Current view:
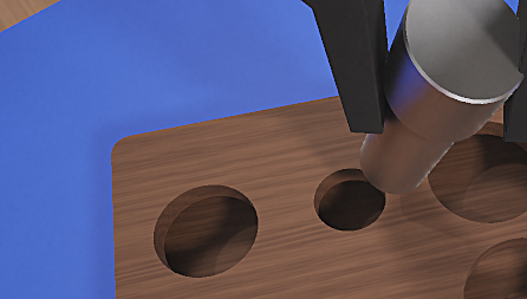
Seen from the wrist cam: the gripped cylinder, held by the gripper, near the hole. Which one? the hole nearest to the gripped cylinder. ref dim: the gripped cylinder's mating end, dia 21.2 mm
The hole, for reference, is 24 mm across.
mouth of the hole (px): [349, 199]
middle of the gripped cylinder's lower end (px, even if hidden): [392, 163]
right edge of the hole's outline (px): [385, 192]
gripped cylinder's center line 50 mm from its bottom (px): [445, 77]

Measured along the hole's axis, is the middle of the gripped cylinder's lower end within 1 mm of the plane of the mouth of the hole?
no
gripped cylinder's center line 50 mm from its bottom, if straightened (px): [377, 32]
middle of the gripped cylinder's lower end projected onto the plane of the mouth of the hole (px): [395, 186]

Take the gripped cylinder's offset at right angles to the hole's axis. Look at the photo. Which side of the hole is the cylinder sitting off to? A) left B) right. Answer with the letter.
B

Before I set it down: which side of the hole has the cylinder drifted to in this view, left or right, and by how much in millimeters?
Right, 15.6 millimeters

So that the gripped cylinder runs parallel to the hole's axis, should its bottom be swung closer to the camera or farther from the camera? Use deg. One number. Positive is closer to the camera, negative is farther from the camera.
+15

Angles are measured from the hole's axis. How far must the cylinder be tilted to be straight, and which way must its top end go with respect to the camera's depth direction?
15 degrees, top end away from the camera

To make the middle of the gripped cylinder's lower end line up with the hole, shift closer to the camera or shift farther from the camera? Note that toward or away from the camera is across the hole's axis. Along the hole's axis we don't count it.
closer

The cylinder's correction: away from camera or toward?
Toward the camera.
